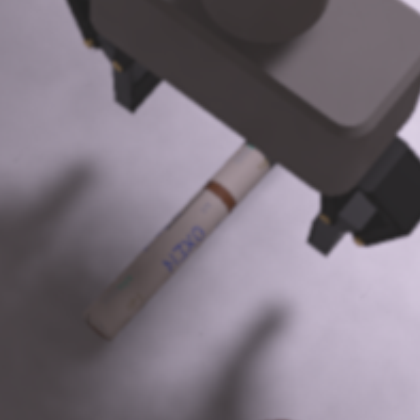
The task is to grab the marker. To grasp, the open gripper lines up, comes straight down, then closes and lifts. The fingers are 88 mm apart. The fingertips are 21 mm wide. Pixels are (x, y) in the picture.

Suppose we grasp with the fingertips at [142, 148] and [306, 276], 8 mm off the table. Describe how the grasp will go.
It's held firmly, and lifts cleanly.
